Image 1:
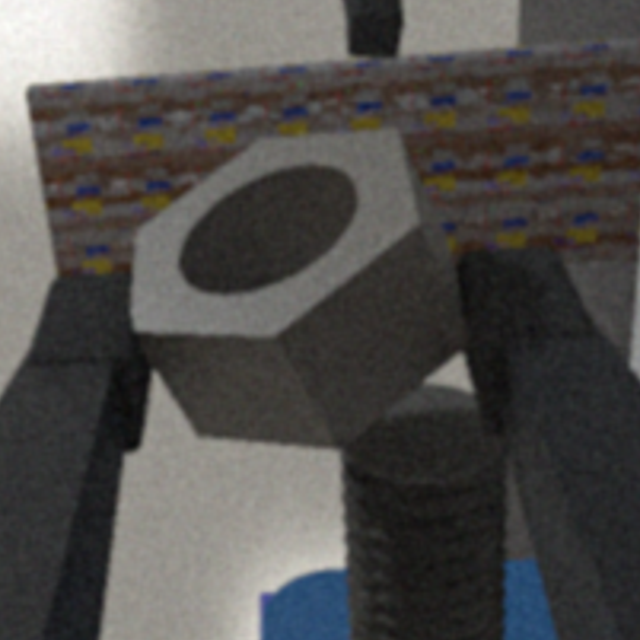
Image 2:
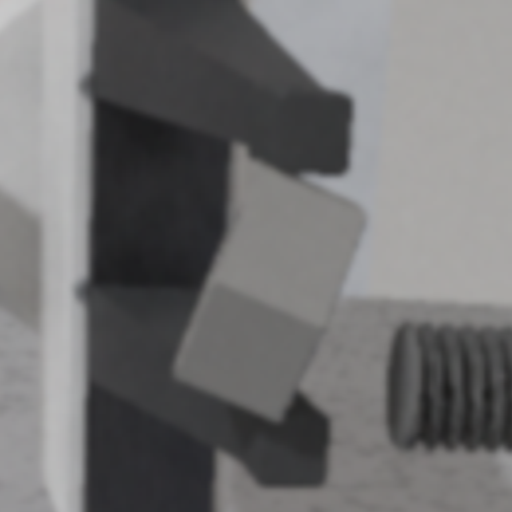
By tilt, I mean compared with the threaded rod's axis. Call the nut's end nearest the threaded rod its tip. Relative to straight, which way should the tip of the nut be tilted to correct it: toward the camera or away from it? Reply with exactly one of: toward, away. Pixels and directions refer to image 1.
toward
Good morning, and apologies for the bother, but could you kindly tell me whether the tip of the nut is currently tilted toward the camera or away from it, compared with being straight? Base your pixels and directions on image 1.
Away
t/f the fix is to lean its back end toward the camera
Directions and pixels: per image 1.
false
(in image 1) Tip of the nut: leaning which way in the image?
Right
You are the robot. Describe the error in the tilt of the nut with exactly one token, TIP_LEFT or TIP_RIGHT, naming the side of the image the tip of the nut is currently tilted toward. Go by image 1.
TIP_RIGHT
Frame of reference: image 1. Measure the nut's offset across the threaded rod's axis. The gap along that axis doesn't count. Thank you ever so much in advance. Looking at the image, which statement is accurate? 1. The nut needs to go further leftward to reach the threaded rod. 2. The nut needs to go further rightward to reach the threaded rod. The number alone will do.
2
